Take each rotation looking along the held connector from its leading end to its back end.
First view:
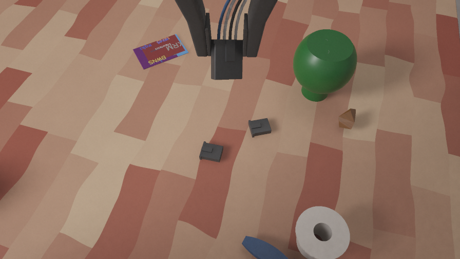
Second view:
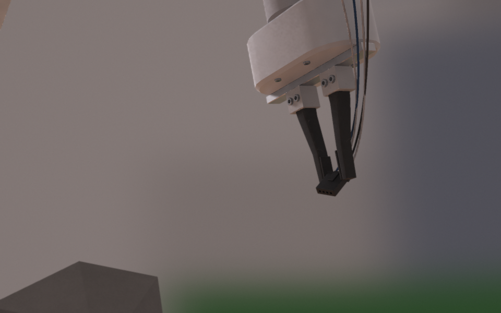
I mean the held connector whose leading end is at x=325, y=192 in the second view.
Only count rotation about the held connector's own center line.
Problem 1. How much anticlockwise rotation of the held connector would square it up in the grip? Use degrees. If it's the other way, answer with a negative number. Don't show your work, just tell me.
26
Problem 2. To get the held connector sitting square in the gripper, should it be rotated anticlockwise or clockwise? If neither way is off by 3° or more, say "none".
Anticlockwise
